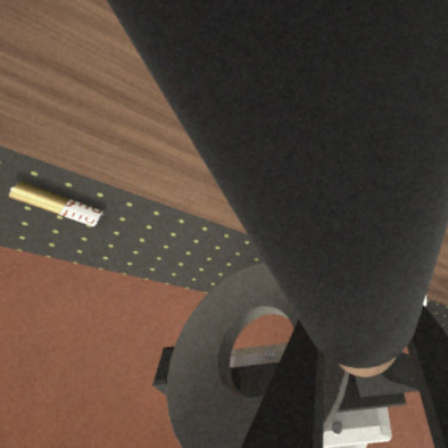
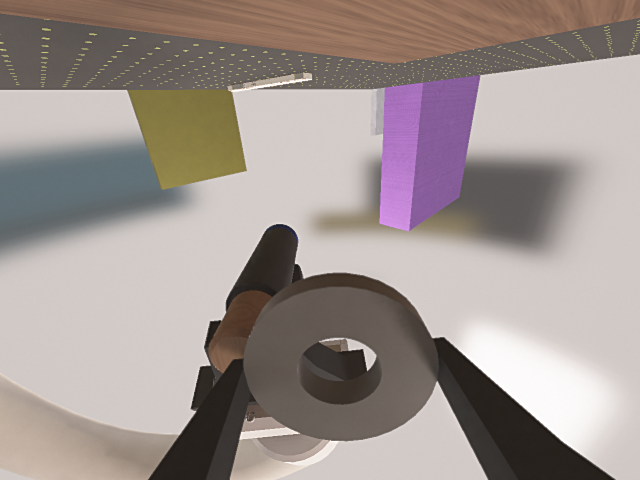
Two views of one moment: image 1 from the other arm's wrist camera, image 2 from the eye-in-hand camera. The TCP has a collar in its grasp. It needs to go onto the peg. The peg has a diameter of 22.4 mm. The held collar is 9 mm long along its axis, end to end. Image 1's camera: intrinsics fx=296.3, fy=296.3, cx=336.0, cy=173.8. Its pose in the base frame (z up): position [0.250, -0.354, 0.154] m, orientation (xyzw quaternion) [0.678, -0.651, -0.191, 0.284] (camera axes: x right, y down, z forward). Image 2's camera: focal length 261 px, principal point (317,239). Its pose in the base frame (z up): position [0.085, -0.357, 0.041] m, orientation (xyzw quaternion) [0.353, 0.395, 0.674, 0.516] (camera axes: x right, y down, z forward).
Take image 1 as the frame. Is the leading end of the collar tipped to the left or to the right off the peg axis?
Left

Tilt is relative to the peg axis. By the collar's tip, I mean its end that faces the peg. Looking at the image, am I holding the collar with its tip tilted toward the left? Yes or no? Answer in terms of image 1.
Yes
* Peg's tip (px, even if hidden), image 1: (363,335)
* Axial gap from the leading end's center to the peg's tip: 2.1 mm
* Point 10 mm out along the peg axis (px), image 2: (230,382)
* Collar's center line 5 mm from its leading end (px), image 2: (338,362)
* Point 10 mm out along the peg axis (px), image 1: (364,343)
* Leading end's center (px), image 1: (256,347)
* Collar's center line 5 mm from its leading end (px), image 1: (261,351)
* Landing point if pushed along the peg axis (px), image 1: (254,346)
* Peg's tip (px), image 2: (238,358)
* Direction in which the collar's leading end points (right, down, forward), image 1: [-0.16, -0.65, -0.74]
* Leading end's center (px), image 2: (338,351)

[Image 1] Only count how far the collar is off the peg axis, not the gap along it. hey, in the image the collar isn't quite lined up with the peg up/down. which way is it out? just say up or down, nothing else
down

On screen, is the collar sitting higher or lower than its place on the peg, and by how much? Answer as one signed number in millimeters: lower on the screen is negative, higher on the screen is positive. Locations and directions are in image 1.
-2.3 mm
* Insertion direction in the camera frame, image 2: [-0.02, -0.33, 0.94]
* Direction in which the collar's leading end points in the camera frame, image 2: [0.05, -0.32, 0.95]
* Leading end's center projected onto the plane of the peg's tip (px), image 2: (337,346)

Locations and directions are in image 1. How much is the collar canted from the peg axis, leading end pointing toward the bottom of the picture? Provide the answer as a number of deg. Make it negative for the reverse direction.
2

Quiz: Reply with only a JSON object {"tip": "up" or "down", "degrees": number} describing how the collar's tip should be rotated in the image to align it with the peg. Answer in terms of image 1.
{"tip": "up", "degrees": 2}

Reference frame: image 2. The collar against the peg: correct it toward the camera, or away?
away

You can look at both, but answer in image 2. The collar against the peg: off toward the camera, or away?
toward the camera
